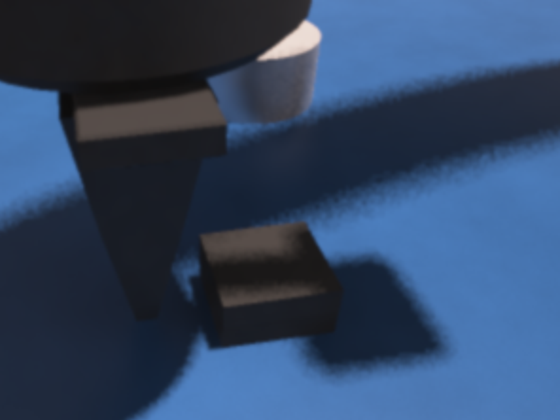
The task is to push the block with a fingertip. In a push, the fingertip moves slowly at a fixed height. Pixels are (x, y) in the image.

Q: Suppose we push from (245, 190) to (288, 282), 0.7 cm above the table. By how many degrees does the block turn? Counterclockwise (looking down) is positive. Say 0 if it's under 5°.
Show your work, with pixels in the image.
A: In the image, it goes mostly down.
The center of mass is at (265, 282).
The push's line passes right of the center of mass.
Pushing down, right of the center of mass, turns it clockwise.
Answer: -22
